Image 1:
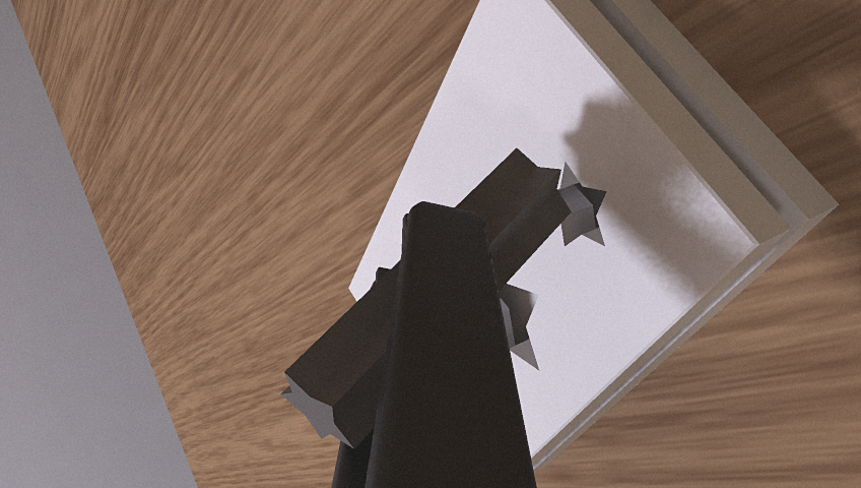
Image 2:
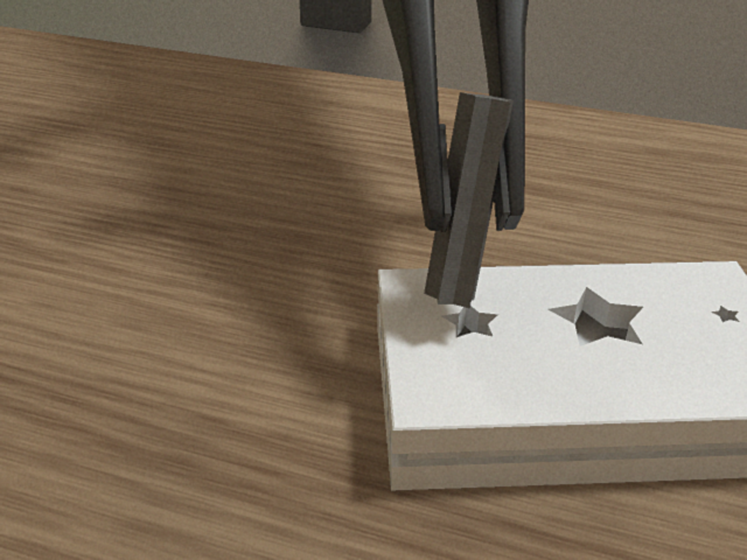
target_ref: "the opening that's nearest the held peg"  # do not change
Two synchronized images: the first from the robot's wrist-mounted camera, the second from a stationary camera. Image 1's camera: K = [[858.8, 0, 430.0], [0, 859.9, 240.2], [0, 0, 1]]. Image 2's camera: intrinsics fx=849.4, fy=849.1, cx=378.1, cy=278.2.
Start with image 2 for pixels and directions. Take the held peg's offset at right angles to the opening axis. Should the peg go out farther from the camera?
Yes
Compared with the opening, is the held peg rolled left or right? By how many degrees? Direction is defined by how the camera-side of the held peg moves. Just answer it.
0.6 degrees left
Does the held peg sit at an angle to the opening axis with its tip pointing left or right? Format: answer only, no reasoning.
Left
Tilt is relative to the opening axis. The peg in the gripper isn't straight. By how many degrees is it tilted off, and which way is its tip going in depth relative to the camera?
20.1°, tip toward the camera
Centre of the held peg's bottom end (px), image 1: x=536, y=184
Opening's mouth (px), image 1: x=575, y=208
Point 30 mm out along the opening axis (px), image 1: x=418, y=268
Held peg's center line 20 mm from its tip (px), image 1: x=451, y=271
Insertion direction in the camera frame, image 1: [0.79, -0.29, 0.54]
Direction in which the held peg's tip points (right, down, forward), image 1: [0.62, -0.60, 0.50]
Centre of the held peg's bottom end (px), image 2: x=450, y=299
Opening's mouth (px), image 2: x=471, y=321
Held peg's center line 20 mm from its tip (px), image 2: x=466, y=215
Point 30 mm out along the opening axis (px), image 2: x=481, y=213
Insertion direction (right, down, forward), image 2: [-0.01, 0.81, 0.59]
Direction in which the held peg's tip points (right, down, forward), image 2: [-0.15, 0.95, 0.28]
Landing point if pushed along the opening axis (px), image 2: x=448, y=330
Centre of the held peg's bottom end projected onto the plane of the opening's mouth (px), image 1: x=581, y=168
